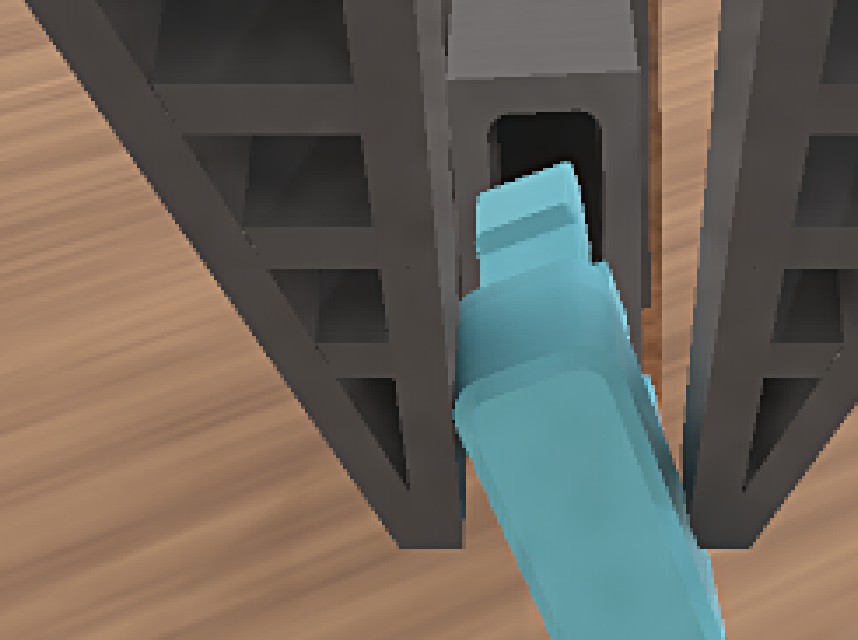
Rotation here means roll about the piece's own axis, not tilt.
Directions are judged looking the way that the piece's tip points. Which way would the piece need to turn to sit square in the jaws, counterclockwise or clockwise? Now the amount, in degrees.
Clockwise, 20°
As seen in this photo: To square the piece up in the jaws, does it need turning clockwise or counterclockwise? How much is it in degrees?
Clockwise, 20°
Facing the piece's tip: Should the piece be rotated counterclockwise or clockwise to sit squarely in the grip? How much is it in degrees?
Counterclockwise, 20°
